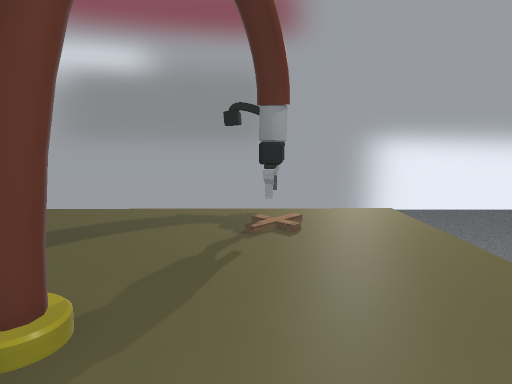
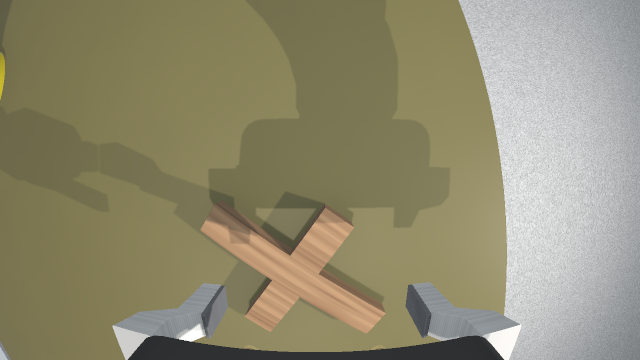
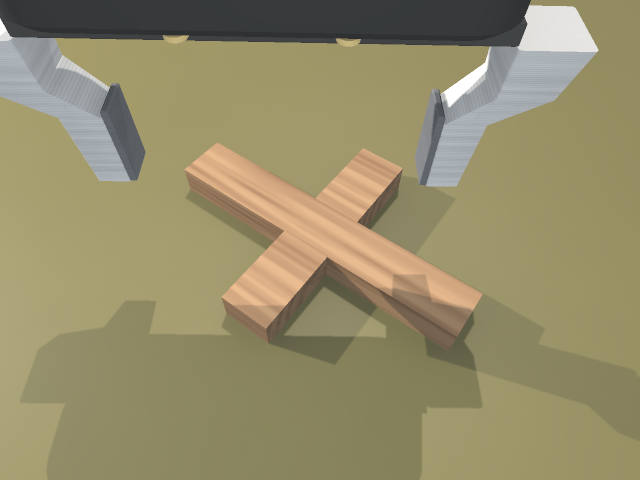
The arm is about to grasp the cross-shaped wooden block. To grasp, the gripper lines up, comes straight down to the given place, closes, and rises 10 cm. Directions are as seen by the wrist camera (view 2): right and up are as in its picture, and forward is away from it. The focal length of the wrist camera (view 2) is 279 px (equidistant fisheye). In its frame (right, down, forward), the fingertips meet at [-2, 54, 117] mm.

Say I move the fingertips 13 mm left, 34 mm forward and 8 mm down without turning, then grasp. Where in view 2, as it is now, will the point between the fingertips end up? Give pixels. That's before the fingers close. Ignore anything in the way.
[293, 288]

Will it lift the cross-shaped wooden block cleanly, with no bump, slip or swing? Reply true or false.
false

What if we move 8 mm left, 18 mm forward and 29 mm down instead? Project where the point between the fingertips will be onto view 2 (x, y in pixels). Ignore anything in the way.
[302, 333]

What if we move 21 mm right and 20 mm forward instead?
[357, 283]

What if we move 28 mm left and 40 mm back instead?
[227, 344]
